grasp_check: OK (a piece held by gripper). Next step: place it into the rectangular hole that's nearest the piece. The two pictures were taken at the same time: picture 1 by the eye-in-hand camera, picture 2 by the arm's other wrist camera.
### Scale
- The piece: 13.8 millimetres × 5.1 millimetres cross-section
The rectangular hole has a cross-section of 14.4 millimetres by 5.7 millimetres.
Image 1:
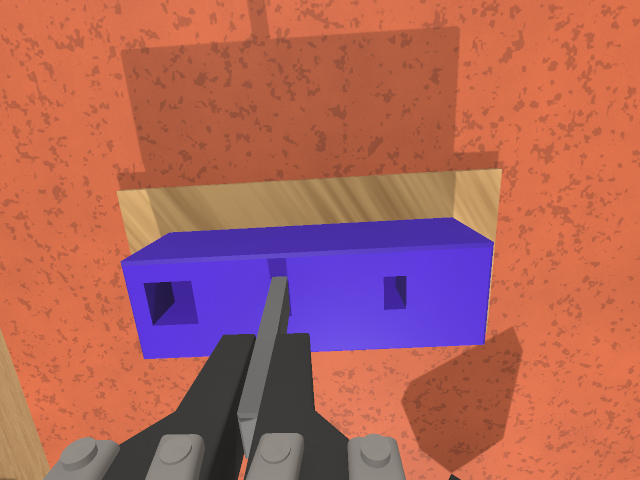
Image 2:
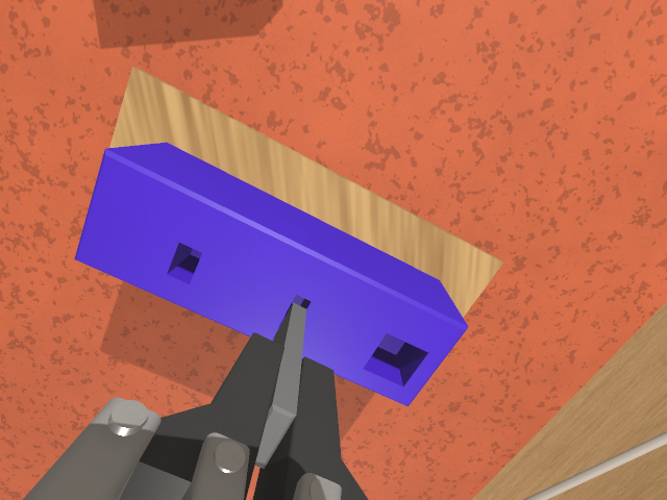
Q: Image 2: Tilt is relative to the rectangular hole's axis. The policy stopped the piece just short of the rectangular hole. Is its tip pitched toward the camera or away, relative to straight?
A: Its tip is pitched away from the camera.
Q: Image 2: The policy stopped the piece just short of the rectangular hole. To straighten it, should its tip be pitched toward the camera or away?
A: Its tip should be pitched toward the camera.
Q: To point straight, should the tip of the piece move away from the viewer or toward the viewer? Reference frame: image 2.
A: toward
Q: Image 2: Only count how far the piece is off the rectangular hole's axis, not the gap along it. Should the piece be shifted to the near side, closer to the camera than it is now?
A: Yes
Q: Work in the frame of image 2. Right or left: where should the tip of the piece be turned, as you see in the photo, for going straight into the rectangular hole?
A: right
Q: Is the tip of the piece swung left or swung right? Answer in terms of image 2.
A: It's swung left.
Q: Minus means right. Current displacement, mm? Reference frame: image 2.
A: 0.7 mm
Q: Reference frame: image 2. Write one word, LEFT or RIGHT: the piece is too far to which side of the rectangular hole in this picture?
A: LEFT
